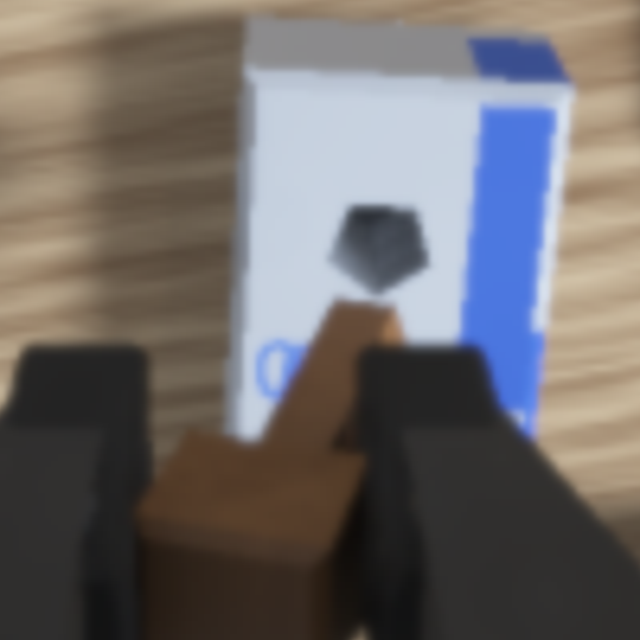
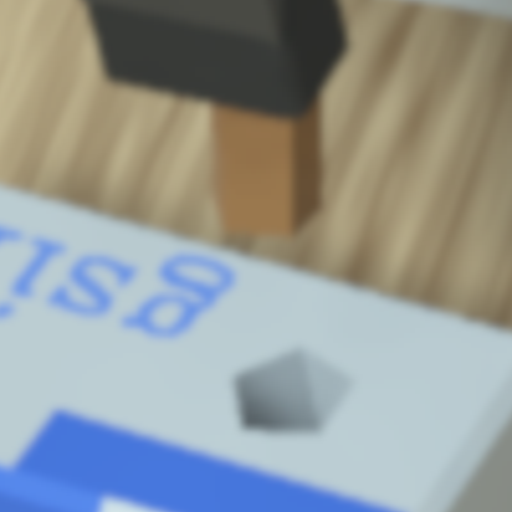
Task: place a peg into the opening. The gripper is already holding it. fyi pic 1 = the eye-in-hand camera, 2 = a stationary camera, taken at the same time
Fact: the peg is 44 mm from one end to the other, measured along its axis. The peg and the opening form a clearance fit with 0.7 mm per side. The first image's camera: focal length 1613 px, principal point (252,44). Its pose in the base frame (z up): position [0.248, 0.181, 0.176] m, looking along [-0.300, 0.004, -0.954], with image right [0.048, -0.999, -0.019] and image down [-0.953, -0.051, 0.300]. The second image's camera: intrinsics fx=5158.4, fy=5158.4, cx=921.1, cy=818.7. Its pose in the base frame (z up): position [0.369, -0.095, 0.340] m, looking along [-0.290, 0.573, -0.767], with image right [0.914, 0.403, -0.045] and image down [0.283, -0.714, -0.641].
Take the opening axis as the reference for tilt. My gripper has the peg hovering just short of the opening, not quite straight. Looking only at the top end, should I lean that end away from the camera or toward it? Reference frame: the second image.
Toward the camera.
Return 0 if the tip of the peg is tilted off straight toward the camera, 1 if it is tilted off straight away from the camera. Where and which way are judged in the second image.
0
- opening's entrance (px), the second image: (290,393)
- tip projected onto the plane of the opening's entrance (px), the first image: (355,252)
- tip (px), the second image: (265,211)
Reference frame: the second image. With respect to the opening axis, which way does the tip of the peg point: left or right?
left
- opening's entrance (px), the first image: (380,247)
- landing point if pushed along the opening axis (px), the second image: (296,371)
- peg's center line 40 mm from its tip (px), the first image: (242,593)
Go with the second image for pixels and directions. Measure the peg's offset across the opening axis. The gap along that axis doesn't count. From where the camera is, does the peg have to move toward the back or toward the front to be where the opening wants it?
front
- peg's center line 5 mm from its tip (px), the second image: (264,159)
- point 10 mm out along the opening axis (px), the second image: (274,311)
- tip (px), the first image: (363,340)
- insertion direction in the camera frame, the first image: [0.02, -0.30, 0.95]
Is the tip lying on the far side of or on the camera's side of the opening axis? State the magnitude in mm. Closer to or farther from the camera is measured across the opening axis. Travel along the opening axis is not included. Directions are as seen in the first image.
far side, 0.3 mm
